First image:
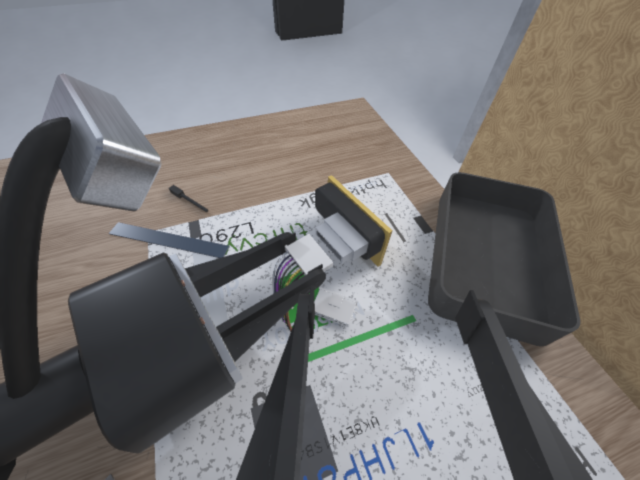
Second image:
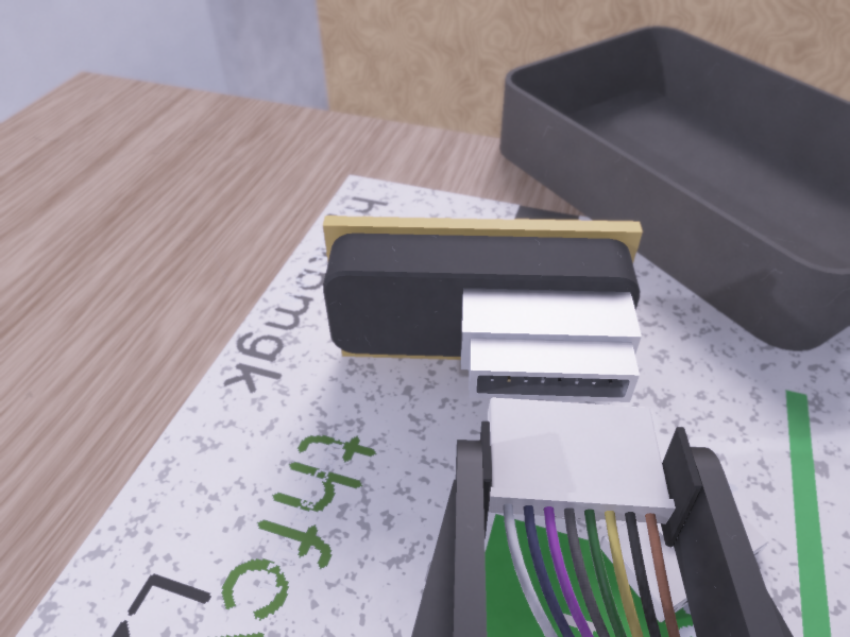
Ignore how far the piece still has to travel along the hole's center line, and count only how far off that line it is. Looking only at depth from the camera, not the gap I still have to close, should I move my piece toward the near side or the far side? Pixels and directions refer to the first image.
Toward the far side.

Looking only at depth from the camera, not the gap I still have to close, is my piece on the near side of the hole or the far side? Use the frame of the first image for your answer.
It's on the near side.

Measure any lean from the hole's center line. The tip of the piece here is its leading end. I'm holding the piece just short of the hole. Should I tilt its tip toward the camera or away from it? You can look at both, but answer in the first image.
Away from the camera.

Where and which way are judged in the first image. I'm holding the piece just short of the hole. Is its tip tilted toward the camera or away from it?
Toward the camera.

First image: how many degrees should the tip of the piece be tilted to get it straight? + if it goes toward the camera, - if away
-2.5°

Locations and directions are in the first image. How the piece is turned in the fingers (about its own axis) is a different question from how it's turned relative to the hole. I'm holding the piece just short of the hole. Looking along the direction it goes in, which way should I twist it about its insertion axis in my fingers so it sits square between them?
Counterclockwise

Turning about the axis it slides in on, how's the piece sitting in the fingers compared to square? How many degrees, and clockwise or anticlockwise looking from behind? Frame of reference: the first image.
2.9 degrees clockwise

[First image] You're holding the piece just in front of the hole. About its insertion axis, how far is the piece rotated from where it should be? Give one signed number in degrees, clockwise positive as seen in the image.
+2.9°

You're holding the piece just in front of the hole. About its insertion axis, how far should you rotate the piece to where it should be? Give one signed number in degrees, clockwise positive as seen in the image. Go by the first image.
-2.9°

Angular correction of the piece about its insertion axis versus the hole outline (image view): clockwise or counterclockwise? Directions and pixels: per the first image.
counterclockwise
